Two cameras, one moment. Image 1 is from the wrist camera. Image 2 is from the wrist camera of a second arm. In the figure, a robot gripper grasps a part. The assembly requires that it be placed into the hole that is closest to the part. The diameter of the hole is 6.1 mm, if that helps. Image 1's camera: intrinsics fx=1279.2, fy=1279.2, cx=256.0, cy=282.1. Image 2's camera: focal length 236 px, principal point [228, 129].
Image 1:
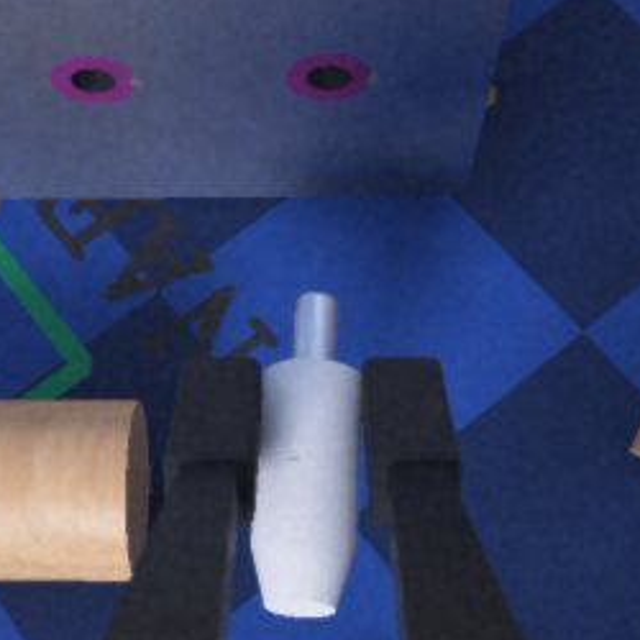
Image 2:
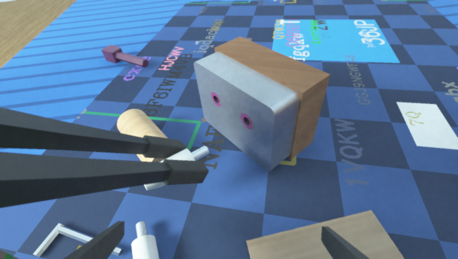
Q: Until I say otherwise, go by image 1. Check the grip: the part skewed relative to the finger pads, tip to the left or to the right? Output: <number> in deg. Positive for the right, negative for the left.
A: 3

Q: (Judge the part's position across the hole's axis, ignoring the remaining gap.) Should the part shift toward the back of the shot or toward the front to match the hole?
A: Toward the front

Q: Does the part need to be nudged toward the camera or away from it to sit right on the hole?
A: Toward it

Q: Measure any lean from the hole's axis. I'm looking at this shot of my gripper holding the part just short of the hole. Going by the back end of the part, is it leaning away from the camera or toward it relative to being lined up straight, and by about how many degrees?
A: Toward the camera, 4°

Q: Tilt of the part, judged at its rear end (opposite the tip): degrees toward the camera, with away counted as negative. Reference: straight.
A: 4°

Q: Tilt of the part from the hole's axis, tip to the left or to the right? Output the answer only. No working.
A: right

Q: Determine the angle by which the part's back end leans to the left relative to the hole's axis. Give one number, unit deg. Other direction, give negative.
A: 3

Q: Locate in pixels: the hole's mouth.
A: [328, 78]

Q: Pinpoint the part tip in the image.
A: [317, 298]

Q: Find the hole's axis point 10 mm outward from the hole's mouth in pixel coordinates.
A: [329, 143]

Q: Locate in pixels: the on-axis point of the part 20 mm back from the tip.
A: [309, 448]

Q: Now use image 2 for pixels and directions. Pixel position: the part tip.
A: [207, 149]

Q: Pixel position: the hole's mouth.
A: [246, 121]

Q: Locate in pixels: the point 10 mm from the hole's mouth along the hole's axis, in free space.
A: [234, 129]

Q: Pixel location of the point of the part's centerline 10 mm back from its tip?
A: [192, 157]

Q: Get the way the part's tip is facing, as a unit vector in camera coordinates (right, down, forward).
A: [0.80, -0.42, 0.42]

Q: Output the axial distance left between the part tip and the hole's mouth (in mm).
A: 30.0 mm

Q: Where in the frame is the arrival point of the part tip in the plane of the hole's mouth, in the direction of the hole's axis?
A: [245, 124]

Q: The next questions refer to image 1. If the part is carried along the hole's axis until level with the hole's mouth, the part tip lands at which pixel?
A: [316, 94]

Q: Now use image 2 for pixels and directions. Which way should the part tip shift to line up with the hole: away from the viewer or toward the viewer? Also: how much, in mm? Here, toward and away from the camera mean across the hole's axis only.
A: toward, 4.2 mm

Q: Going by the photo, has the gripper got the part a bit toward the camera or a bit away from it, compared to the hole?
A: A bit away from the camera, 4.2 mm.
